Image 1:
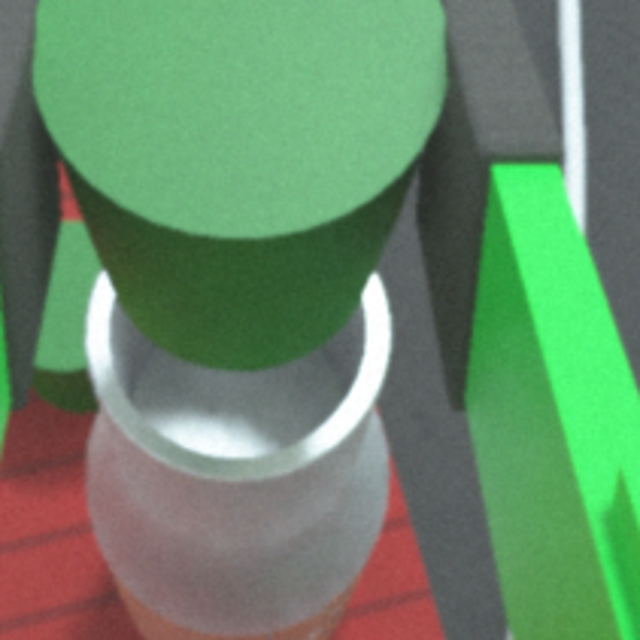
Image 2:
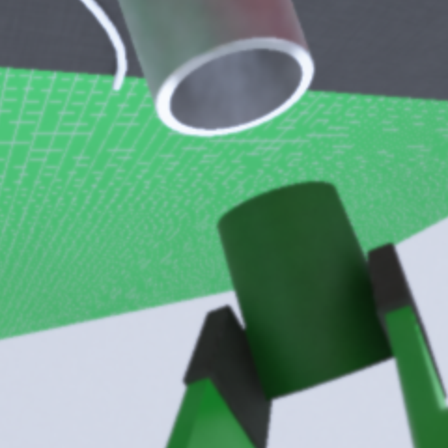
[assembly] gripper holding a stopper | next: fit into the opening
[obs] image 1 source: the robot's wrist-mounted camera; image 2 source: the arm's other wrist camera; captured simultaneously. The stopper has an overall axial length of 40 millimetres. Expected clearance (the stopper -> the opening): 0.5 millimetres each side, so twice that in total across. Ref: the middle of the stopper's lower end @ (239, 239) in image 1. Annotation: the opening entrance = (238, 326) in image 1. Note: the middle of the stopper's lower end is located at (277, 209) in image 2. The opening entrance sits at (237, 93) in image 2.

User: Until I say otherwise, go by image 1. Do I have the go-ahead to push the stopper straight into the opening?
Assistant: Yes. It's lined up and straight, so push it straight in.
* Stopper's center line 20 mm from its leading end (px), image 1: (240, 155)
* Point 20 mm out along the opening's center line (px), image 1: (238, 266)
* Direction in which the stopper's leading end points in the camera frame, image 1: [-0.03, 0.44, 0.90]
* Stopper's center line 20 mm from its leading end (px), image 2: (306, 292)
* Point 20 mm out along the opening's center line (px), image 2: (266, 175)
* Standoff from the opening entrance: 28 mm
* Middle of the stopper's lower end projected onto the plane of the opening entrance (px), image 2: (236, 93)
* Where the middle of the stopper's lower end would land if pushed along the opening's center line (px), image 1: (239, 328)

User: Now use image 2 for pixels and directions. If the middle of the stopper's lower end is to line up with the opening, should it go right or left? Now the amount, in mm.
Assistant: 0 mm

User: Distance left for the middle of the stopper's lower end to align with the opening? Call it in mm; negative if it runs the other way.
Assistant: 0
